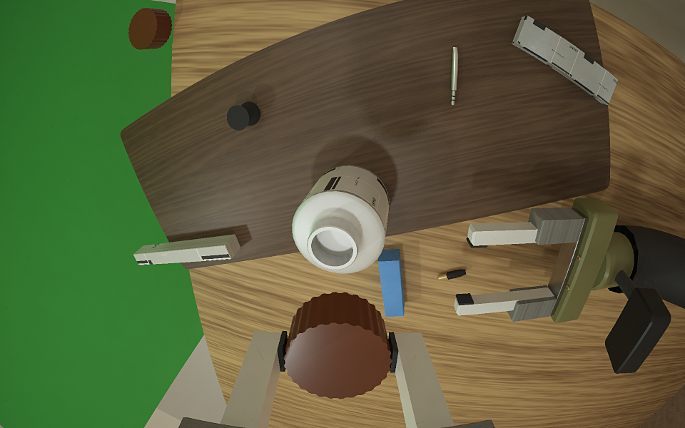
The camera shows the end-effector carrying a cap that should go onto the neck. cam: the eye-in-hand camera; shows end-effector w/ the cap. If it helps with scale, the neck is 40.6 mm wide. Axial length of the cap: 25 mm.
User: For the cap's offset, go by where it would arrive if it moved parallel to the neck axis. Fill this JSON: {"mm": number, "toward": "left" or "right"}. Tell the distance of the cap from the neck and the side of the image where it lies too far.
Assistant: {"mm": 19.6, "toward": "right"}
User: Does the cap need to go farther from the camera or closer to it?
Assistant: Farther from the camera, by 16.2 mm.
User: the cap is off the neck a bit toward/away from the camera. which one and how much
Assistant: toward, 16.2 mm
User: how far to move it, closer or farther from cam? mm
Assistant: farther, 16.2 mm
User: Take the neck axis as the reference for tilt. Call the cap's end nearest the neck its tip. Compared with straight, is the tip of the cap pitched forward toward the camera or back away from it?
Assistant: The tip is pitched back away from the camera.
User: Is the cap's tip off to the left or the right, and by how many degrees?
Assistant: The left, 8°
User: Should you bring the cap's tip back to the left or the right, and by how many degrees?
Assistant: The right, 8°
